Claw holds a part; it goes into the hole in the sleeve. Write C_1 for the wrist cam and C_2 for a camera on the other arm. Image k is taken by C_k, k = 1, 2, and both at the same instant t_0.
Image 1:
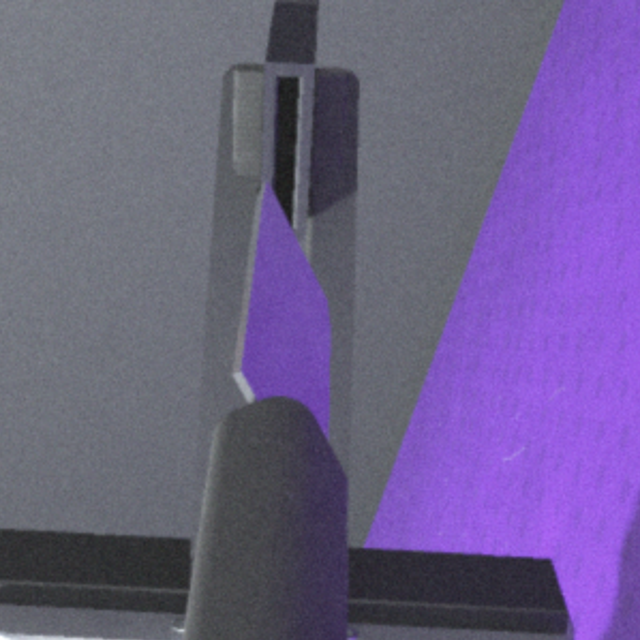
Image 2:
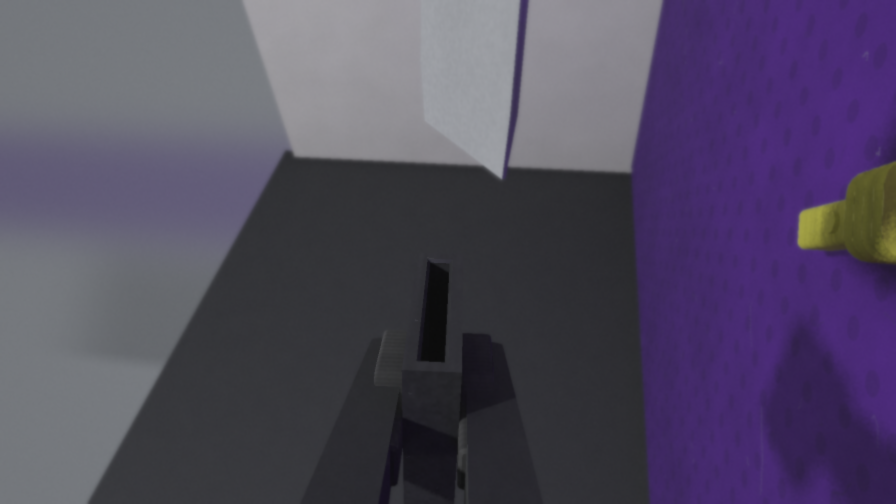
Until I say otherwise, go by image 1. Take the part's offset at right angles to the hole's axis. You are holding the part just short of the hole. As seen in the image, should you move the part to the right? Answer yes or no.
No
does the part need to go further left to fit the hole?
yes
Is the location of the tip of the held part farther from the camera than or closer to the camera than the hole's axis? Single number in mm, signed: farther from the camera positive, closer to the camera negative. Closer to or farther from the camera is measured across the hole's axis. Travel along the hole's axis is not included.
3.1
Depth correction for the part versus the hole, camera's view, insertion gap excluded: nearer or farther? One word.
nearer
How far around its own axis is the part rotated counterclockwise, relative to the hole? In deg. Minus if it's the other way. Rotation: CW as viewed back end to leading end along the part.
28
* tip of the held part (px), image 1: (296, 242)
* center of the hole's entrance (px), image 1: (286, 155)
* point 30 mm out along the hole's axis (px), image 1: (279, 226)
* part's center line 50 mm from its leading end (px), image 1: (284, 409)
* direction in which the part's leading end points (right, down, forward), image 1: [0.04, -0.61, 0.79]
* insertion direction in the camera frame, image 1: [0.04, -0.61, 0.79]
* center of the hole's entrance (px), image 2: (436, 304)
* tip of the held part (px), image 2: (460, 146)
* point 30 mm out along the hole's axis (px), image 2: (441, 125)
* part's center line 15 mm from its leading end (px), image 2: (466, 27)
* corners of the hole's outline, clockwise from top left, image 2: (430, 260), (449, 260), (445, 359), (420, 358)
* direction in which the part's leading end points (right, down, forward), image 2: [-0.03, 0.85, 0.52]
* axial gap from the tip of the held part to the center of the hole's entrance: 28.3 mm
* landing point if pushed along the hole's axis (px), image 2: (453, 317)
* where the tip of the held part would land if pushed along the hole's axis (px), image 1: (301, 174)
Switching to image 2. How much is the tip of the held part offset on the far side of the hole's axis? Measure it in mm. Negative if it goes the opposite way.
-3.2
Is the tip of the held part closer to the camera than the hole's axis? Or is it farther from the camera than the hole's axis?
closer
